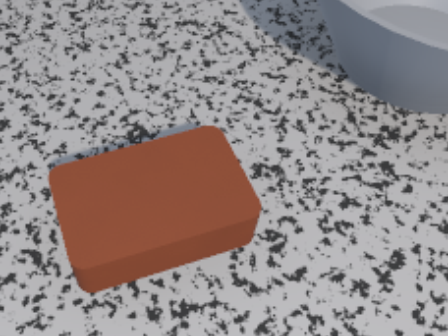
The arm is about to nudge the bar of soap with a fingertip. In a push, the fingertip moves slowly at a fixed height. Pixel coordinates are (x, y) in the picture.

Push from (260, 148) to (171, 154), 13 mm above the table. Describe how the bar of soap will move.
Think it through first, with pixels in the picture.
In the picture, it goes mostly left.
The center of mass is at (152, 205).
The push's line passes above the center of mass.
Pushing left, above the center of mass, turns it counterclockwise.
Answer: It slides, and turns counterclockwise by about 20° (seen from above).
